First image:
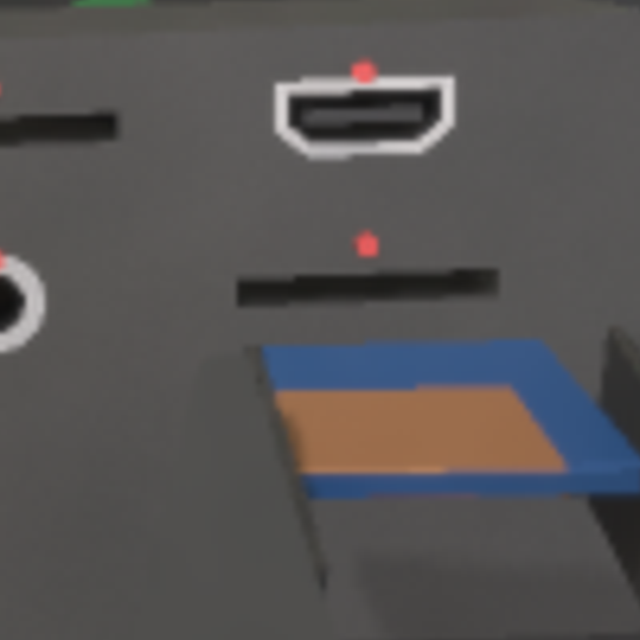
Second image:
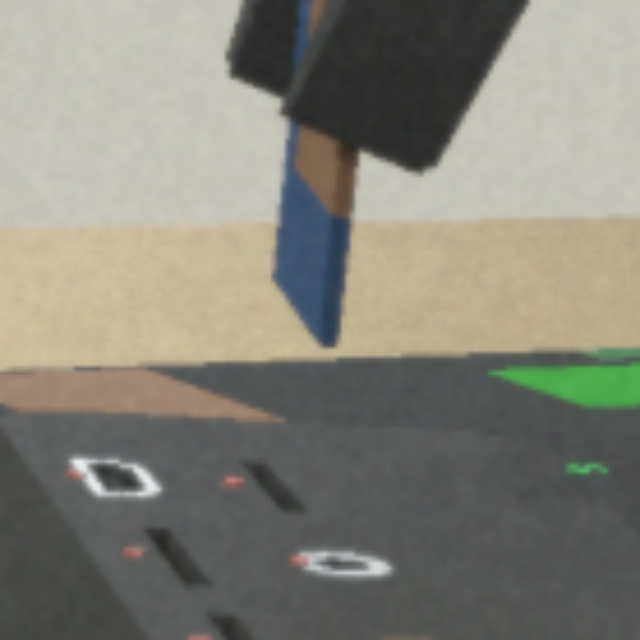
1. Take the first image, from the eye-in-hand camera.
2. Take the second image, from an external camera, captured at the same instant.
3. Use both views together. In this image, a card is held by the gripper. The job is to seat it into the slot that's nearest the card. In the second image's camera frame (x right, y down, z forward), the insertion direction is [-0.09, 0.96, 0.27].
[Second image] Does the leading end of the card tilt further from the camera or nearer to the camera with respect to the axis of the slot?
Further
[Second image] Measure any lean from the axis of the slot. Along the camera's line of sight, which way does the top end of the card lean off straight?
Toward the camera
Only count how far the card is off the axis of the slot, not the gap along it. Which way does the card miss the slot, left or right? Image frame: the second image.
right
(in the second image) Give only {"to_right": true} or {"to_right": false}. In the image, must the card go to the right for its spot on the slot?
{"to_right": false}
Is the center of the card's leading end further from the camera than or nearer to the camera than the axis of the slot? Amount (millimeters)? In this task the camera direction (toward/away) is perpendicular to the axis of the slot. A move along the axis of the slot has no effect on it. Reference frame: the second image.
Nearer, 1.6 mm
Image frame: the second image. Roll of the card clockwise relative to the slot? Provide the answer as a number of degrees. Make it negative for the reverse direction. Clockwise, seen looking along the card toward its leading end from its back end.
-1
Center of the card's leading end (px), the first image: (394,354)
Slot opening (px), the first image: (367,288)
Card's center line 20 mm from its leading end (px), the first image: (434,428)
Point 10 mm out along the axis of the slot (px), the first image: (392,315)
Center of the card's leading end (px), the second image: (304,313)
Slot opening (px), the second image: (273,486)
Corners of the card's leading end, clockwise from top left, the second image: (271,280), (291,281), (338,347), (317,347)
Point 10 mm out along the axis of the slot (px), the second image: (282,390)
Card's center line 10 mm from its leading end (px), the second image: (314,218)
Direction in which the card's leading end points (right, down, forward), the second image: [-0.11, 0.93, 0.36]
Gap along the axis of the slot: 18.4 mm
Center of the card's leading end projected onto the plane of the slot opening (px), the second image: (288,490)
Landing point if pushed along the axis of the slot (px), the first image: (347,301)
